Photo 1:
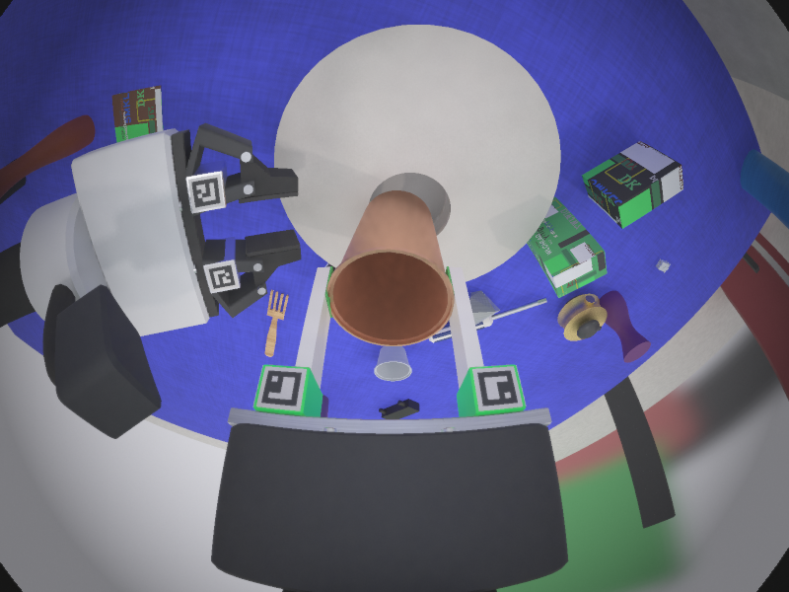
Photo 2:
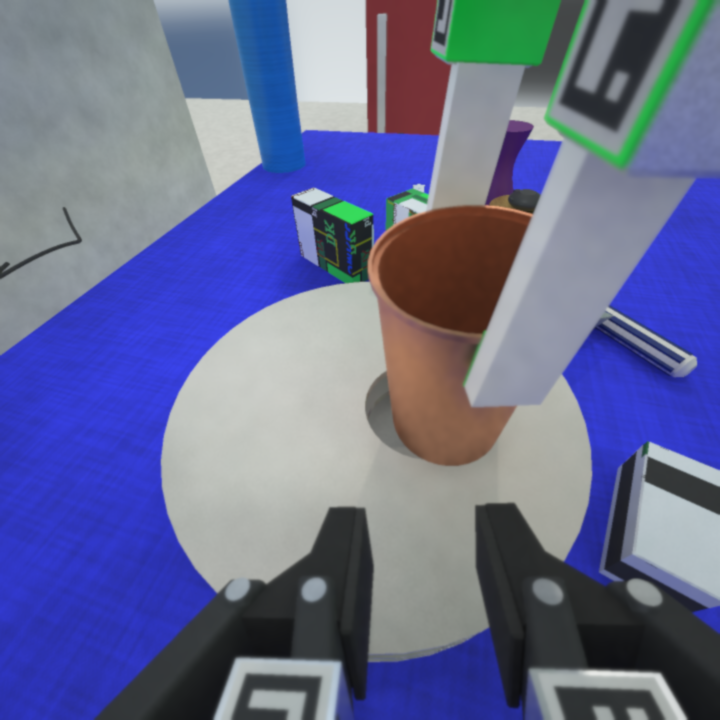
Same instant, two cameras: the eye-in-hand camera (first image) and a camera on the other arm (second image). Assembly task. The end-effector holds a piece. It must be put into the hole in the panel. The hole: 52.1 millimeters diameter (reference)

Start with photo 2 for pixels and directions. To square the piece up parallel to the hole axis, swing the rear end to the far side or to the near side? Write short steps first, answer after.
Tip at (445, 416)
50 mm back along its center line: (460, 334)
If it were straight, that would be at (467, 326)
The difference has a component of 8.4 px to the near side
At about 2.09 px/mm, that's 8.4 / 2.09 = 4.0 mm
Its rear end leans asin(4.0 / 50) = 5° that way, so its tip points to the far side
=> Far side
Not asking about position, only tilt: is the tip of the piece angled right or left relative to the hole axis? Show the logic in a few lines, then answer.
Tip at (445, 416)
50 mm back along its center line: (460, 334)
If it were straight, that would be at (467, 326)
The difference has a component of 5.0 px left
At about 3.3 px/mm, that's 5.0 / 3.3 = 1.5 mm
Its rear end leans asin(1.5 / 50) = 2° that way, so its tip points right
=> Right
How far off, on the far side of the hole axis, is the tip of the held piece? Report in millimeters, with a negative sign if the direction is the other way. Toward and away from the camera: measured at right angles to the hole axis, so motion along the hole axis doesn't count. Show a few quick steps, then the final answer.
Photo 2: tip at (445, 416), hole at (424, 405)
Photo 1: tip at (397, 222), hole at (409, 211)
Let g be the gap along the axis, d the offset away from photo 2's camera, and s the offset to the right in photo 2
s ≈ 9.4 mm
In photo 2 it looks -2.8 mm out along the axis: 0.6 g + 0.8 d - 0.04 s = -2.8
In photo 1 it looks -8.6 mm across the axis (right is positive): 0.87 d - 0.5 s = -8.6
Solving: g = 1.9 mm, d = -4.5 mm
=> -4.5
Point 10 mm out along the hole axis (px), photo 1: (410, 218)
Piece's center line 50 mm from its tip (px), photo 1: (393, 267)
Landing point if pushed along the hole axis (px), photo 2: (444, 418)
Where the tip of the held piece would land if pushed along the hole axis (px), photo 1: (397, 221)
